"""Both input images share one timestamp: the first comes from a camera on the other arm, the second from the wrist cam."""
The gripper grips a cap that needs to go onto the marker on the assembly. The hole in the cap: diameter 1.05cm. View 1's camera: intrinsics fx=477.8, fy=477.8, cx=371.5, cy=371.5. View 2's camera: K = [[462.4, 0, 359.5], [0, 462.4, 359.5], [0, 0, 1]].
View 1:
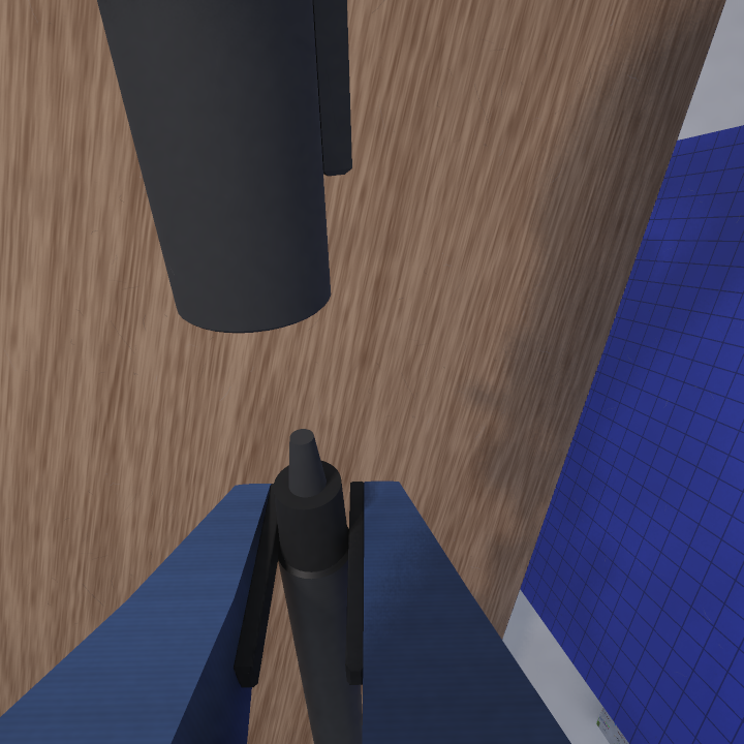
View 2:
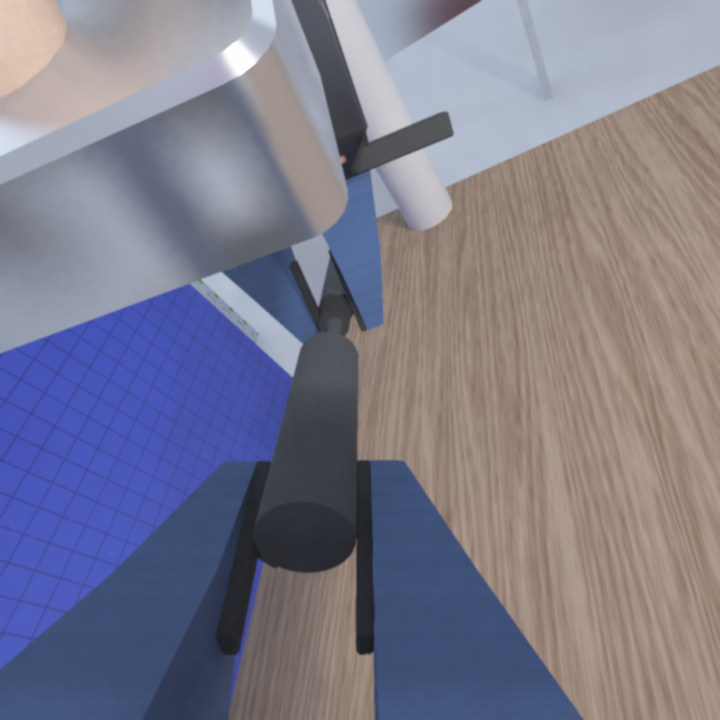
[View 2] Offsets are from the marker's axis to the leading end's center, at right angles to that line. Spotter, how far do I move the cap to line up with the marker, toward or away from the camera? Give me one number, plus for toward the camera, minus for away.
-4 mm
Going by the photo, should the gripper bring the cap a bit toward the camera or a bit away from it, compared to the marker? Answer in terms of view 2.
A bit away from the camera, 4 mm.
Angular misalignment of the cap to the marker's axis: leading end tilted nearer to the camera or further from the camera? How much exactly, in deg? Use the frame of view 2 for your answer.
0°
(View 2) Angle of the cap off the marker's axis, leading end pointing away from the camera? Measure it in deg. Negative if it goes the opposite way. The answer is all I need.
0
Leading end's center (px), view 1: (256, 298)
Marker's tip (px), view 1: (301, 436)
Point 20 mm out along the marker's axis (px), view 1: (282, 281)
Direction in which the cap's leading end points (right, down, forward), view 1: [0.01, 0.84, 0.55]
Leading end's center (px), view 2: (328, 358)
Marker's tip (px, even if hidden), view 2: (332, 337)
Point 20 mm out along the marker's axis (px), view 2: (327, 374)
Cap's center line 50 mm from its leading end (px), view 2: (305, 535)
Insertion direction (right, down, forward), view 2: [0.00, -0.47, 0.88]
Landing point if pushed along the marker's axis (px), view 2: (333, 322)
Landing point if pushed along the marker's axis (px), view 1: (281, 459)
